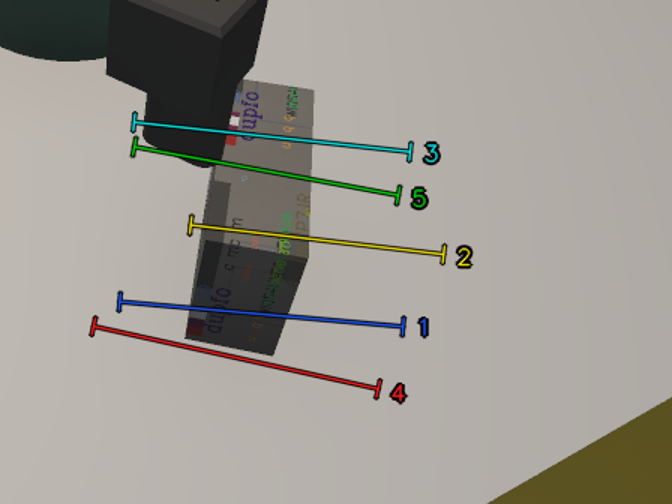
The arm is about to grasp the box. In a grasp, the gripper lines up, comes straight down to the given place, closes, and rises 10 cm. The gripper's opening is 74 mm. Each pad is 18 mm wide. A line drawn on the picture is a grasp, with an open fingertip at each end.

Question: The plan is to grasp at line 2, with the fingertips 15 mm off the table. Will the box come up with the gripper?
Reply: Yes
